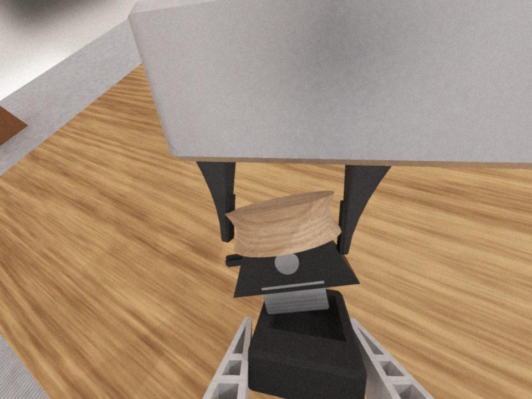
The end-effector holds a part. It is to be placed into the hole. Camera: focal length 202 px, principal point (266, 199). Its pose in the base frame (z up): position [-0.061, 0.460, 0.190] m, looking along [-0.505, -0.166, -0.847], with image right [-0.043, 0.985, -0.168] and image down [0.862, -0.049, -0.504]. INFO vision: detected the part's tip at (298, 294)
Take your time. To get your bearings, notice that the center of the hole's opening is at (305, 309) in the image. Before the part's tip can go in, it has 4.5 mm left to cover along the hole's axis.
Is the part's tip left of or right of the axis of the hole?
Left

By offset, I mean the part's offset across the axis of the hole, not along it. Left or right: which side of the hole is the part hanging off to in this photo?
left

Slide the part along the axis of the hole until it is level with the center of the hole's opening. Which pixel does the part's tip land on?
(297, 302)

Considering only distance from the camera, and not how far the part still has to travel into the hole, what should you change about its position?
Move it closer to the camera

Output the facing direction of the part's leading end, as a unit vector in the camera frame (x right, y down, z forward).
[0.21, 0.97, 0.09]

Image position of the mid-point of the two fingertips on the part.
(282, 245)

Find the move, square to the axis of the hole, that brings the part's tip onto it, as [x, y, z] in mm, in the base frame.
[3.4, 4.1, 3.8]

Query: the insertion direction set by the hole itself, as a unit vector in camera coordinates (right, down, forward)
[-0.04, 0.99, 0.12]

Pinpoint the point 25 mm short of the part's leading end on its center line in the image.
(288, 249)

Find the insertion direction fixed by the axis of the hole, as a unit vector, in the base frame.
[0.79, -0.11, -0.60]

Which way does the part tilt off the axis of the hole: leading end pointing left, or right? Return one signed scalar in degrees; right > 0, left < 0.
15

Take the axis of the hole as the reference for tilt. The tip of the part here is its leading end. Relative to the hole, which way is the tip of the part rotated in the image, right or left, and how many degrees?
Right, 15 degrees

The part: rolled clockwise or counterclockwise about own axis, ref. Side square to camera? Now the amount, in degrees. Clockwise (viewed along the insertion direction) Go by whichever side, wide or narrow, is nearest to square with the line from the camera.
8 degrees clockwise

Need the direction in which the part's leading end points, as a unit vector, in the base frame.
[0.79, 0.15, -0.60]

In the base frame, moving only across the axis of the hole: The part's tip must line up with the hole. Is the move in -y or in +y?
+y

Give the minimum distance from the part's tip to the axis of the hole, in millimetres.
6.5
